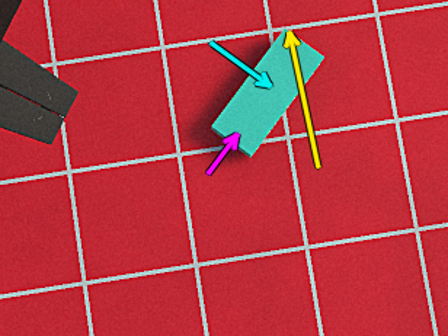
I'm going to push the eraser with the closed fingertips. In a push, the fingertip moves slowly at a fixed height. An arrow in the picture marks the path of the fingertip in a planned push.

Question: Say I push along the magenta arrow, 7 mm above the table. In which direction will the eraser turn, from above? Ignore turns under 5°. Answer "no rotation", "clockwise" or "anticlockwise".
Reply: no rotation
